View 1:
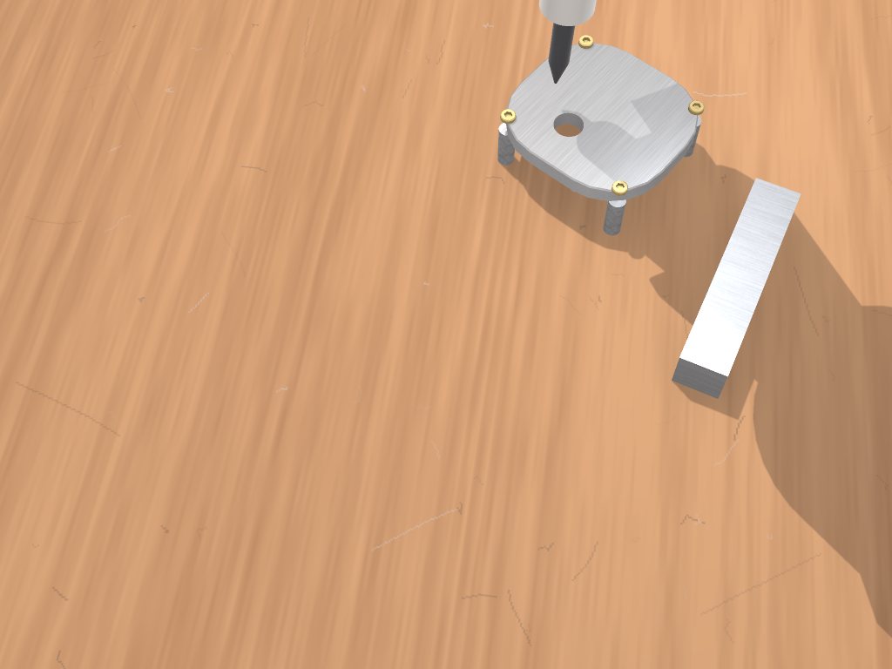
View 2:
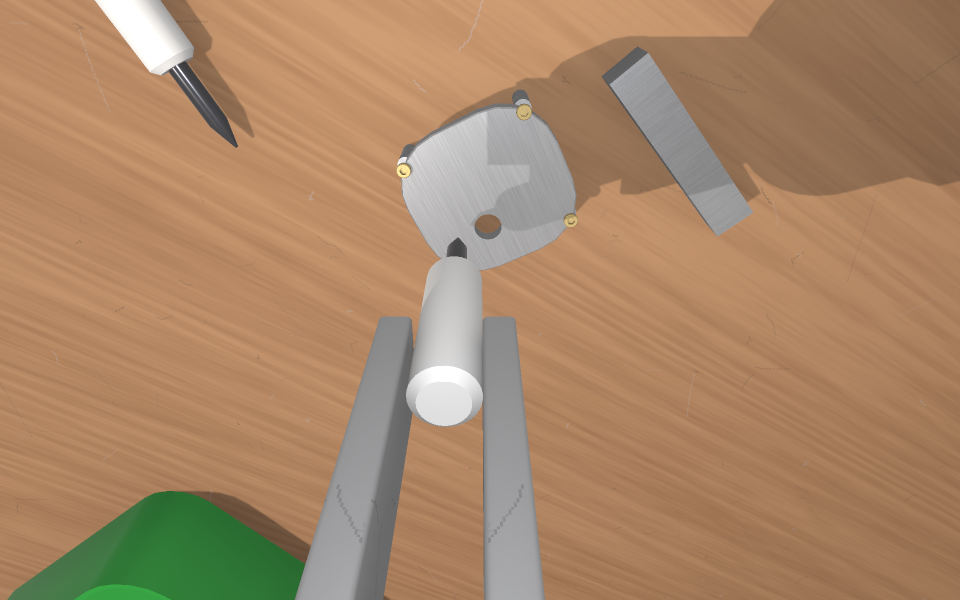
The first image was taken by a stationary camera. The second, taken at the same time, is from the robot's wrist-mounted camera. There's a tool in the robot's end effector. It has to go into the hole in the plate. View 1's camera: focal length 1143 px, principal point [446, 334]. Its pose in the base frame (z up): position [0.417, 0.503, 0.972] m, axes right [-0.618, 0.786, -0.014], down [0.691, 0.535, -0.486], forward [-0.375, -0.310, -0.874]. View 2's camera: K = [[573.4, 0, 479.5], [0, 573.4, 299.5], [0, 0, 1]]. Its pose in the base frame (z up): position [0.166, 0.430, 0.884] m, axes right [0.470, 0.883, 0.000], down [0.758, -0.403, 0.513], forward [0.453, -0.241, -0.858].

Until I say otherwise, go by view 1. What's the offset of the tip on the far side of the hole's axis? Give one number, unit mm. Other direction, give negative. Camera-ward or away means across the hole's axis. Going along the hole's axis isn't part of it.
7.7
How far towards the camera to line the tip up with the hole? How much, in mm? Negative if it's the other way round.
7.7
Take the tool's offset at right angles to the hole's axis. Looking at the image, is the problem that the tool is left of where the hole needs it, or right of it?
It's left of it.
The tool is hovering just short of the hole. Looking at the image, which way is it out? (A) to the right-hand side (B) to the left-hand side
B
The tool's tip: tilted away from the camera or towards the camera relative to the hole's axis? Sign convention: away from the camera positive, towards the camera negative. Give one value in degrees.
-1.1
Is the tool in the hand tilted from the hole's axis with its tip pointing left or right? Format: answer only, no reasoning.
Left
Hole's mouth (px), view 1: [568, 124]
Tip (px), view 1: [555, 82]
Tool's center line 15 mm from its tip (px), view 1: [561, 44]
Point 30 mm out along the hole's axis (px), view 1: [577, 50]
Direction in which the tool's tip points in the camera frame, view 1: [-0.02, 0.50, 0.87]
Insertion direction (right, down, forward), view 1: [0.01, 0.49, 0.87]
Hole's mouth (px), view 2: [488, 227]
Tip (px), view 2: [458, 238]
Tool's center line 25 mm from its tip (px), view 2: [455, 274]
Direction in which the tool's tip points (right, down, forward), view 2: [0.00, -0.48, 0.88]
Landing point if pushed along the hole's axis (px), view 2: [459, 227]
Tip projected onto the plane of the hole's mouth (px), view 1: [553, 102]
